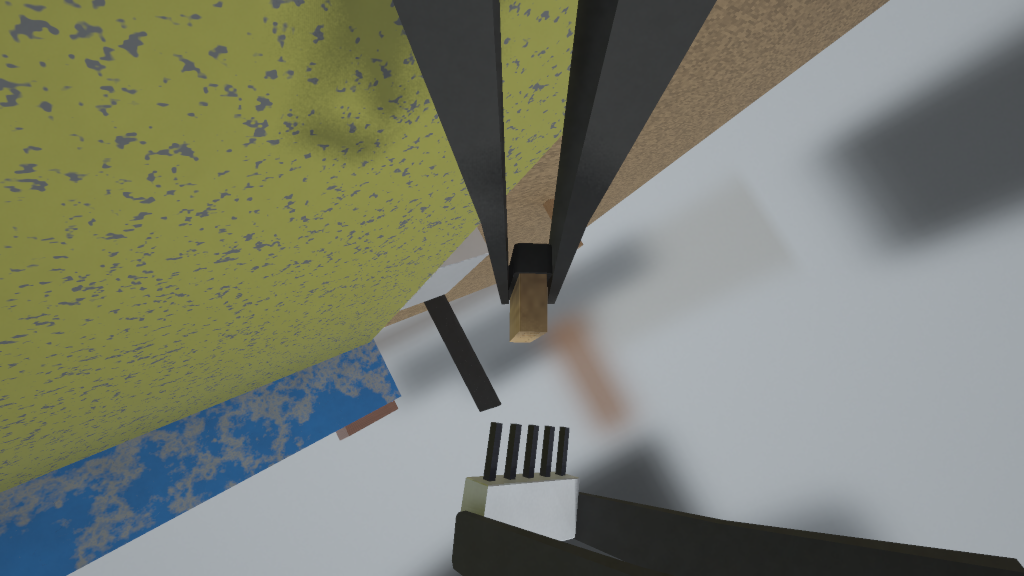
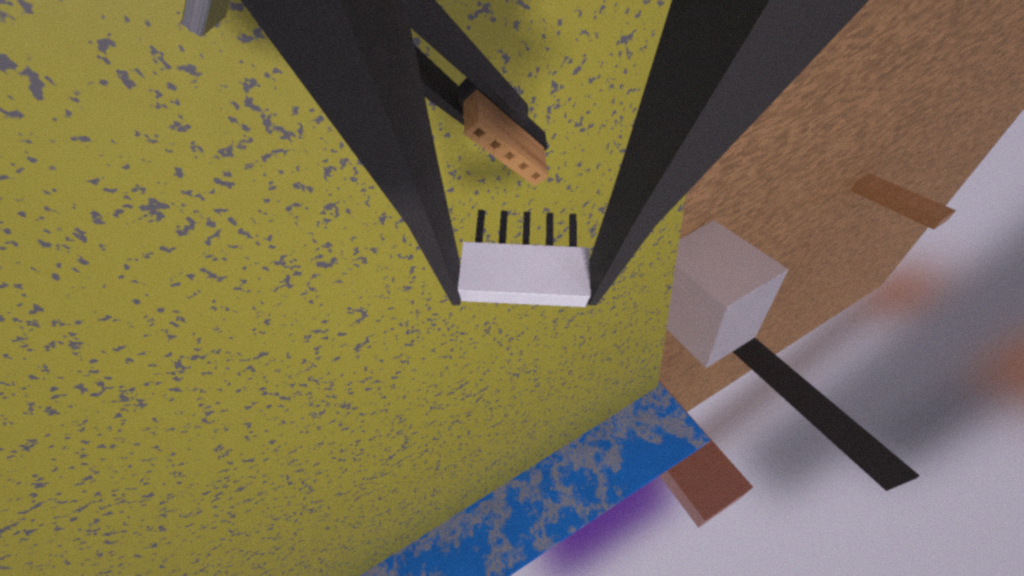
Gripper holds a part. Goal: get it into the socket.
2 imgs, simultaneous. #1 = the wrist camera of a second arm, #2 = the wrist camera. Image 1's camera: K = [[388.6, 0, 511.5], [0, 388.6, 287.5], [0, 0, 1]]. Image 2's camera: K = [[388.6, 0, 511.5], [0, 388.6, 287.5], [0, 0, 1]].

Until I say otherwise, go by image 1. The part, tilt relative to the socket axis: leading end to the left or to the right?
Right

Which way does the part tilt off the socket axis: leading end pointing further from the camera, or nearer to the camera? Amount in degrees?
Further, 4°

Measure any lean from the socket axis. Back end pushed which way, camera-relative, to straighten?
Away from the camera.

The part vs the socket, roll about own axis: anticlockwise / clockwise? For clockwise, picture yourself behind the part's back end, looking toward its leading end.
Anticlockwise

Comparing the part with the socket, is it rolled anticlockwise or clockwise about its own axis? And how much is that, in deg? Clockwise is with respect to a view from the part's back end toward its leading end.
Anticlockwise, 48°

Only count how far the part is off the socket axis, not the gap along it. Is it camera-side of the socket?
No.

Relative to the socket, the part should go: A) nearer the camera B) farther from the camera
A

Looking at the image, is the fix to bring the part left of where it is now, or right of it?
The fix is to bring it left.

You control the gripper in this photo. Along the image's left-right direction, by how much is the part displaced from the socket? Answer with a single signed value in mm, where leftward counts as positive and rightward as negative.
-3 mm
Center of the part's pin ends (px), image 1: [533, 425]
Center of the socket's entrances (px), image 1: [525, 337]
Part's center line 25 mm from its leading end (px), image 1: [523, 515]
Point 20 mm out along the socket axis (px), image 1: [525, 404]
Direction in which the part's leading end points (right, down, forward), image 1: [0.13, -0.96, 0.26]
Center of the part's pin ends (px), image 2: [527, 213]
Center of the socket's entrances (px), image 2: [509, 156]
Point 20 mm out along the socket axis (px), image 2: [513, 199]
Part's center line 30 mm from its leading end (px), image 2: [523, 292]
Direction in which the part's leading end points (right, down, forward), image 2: [0.05, -0.92, 0.39]
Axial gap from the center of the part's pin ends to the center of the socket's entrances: 26 mm
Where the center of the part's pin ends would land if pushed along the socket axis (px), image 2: [520, 156]
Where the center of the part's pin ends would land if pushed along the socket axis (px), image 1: [533, 338]
